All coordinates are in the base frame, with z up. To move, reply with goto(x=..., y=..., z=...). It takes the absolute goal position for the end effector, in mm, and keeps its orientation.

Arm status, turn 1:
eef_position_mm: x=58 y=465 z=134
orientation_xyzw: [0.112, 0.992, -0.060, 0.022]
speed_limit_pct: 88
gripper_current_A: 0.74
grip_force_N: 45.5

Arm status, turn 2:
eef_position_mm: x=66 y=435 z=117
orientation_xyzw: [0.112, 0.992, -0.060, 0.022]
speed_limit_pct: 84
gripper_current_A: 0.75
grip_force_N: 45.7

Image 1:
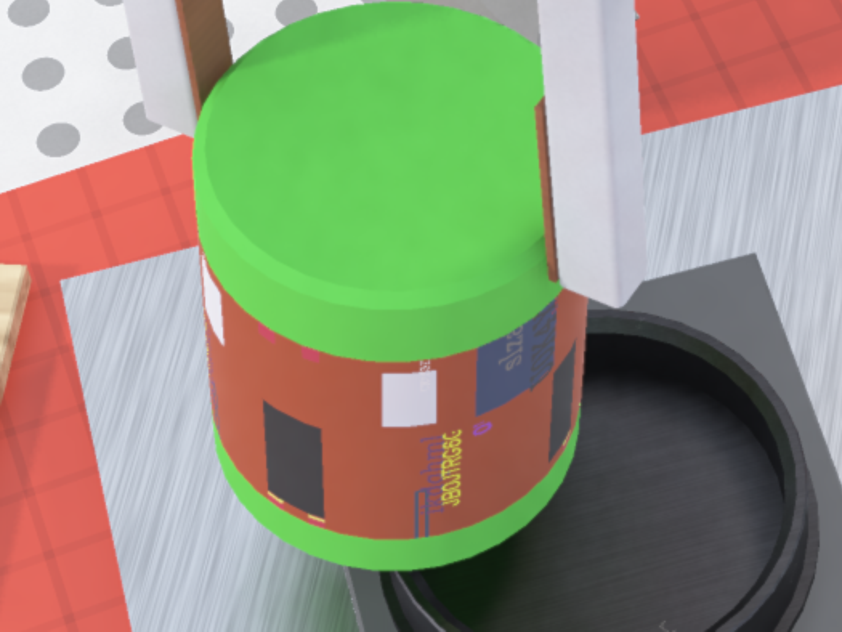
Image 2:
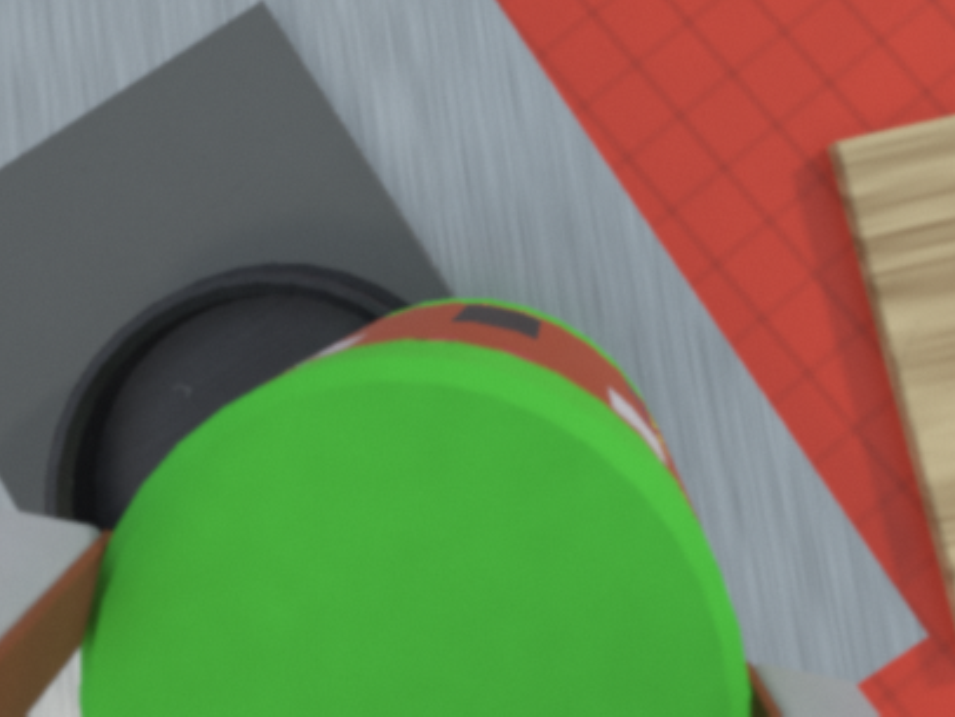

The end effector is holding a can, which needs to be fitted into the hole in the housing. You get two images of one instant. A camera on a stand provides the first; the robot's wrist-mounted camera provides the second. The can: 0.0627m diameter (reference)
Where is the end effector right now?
x=66 y=435 z=117
